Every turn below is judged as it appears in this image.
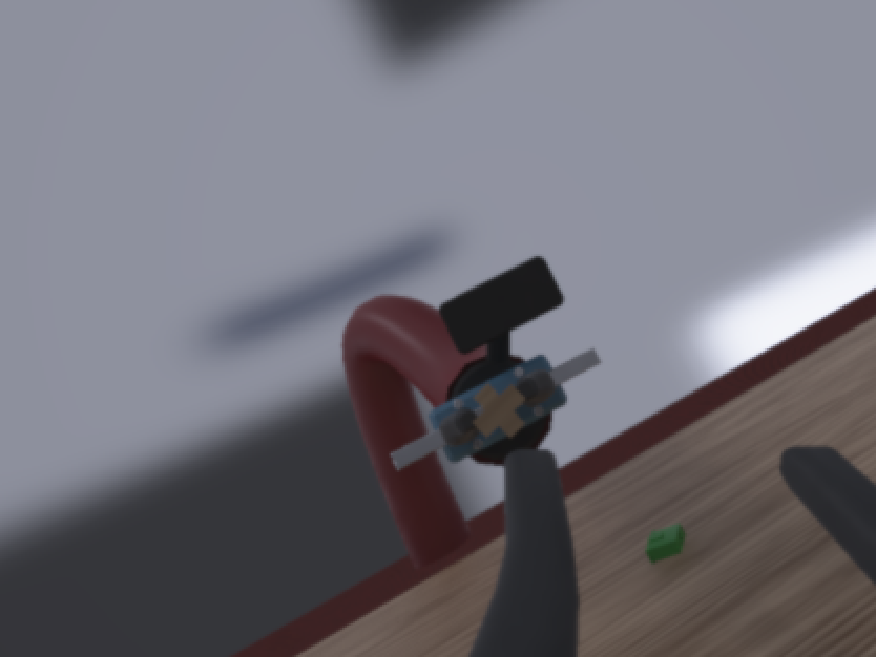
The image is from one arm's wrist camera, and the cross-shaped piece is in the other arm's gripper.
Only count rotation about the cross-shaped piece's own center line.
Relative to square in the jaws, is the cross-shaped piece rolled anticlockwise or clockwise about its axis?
anticlockwise
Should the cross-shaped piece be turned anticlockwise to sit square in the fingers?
no
